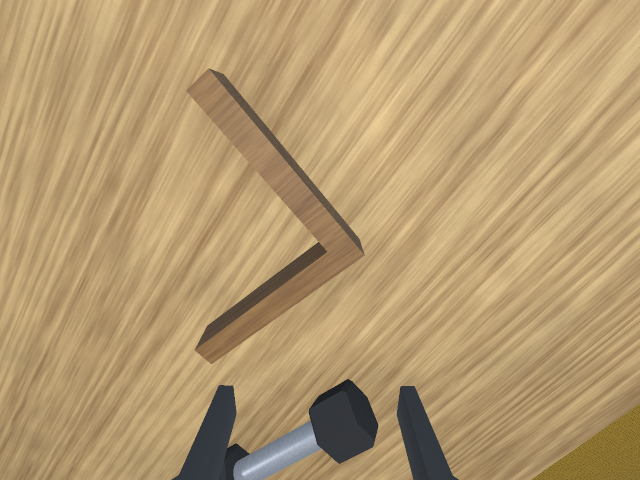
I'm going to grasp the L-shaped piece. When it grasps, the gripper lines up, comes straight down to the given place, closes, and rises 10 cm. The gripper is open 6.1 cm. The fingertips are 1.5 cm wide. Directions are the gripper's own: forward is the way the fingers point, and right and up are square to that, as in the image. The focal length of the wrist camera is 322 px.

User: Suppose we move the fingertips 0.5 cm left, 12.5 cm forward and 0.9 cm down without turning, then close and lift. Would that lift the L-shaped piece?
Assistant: Yes
